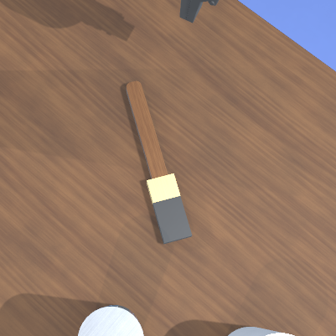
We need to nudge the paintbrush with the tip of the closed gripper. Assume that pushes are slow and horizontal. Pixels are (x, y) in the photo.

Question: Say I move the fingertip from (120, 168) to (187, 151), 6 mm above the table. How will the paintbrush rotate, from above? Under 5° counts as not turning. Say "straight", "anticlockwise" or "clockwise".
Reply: clockwise
